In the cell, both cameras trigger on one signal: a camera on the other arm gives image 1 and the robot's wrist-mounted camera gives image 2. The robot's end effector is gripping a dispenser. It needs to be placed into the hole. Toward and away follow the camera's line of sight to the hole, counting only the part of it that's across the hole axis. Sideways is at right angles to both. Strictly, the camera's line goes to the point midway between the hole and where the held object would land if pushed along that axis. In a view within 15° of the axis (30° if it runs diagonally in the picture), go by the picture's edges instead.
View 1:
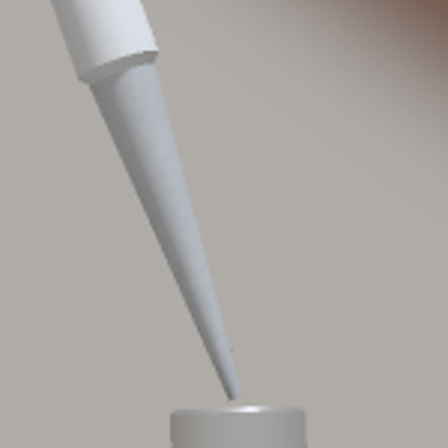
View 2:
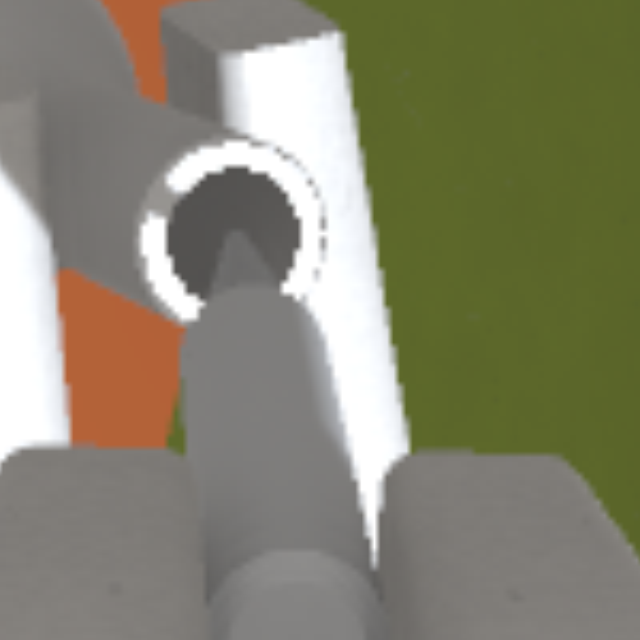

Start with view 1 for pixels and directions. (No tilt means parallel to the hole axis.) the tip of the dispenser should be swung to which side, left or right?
left
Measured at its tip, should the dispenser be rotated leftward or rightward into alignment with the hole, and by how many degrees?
Leftward, 17°
